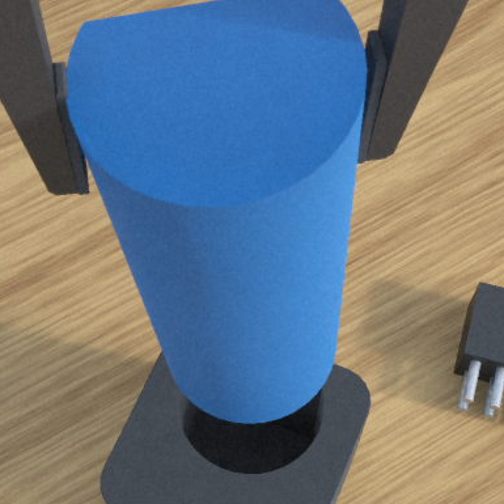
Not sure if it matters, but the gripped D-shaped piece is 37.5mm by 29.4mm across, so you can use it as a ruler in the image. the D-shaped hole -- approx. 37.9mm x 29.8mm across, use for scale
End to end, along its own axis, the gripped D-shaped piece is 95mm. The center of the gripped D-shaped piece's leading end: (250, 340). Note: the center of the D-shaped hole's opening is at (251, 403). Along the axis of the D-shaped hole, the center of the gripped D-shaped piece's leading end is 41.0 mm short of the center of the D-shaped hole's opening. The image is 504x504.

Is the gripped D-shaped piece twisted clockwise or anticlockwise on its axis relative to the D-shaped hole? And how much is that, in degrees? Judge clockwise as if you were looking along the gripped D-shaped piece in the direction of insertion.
31.8° anticlockwise

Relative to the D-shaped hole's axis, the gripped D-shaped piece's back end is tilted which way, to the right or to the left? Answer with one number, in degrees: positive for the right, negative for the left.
-2.4

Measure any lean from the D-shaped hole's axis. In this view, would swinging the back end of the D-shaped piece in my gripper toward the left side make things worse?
Yes

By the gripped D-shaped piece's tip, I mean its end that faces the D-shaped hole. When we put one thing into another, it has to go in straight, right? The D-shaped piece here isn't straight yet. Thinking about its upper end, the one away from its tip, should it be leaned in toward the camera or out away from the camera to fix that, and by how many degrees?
Out away from the camera, 2.5 degrees.

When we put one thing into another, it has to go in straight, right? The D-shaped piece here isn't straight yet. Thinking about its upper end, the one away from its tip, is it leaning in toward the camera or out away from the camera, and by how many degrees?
In toward the camera, 2.5 degrees.

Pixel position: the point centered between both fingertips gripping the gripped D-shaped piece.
(220, 164)

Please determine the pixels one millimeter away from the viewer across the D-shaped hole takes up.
3.7

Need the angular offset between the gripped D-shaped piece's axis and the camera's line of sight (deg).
20.7

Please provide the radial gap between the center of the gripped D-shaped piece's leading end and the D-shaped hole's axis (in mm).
0.1
